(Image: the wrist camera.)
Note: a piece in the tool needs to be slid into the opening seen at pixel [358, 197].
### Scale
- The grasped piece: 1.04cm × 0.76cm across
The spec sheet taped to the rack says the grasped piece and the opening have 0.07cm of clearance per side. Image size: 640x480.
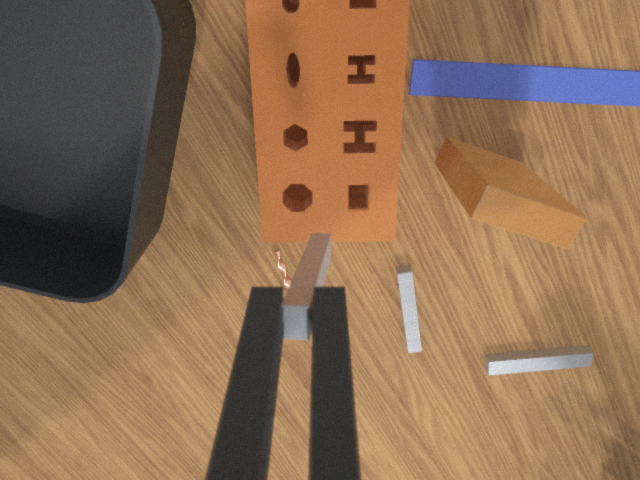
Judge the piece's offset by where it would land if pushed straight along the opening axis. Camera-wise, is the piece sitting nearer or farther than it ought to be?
farther

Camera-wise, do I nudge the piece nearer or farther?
nearer

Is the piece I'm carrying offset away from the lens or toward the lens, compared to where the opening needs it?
It's offset away from the lens.

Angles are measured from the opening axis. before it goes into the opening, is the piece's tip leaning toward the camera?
no

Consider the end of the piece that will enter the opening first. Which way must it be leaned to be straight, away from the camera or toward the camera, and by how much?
Toward the camera, 8°

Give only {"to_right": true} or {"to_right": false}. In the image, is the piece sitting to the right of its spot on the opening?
{"to_right": false}

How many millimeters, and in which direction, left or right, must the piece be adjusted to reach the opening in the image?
17.5 mm, right

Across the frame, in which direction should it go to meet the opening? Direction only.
right

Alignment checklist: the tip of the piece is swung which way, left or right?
right

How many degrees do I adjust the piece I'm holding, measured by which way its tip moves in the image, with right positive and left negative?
-6°
